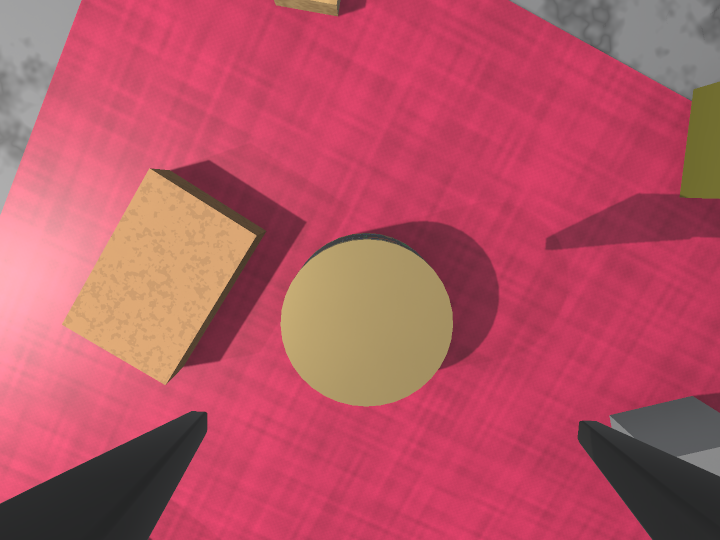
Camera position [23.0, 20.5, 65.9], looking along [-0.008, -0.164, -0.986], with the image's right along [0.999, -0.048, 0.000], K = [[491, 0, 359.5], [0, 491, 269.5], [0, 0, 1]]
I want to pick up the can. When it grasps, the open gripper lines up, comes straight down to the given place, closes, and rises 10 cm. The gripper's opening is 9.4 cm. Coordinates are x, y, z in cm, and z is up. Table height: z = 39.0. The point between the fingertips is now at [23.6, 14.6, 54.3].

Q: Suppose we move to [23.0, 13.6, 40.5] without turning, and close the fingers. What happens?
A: It's held firmly, and lifts cleanly.

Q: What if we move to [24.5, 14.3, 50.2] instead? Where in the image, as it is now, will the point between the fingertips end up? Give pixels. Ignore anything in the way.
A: [413, 372]

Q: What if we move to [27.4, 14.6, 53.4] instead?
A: [530, 402]

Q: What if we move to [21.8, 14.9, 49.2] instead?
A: [332, 349]

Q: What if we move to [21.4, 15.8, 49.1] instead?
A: [320, 326]

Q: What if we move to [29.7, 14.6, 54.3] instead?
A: [636, 414]

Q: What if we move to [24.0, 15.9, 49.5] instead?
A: [395, 324]

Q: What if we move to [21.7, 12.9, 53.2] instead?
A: [327, 463]

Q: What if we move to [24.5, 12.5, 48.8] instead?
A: [410, 406]
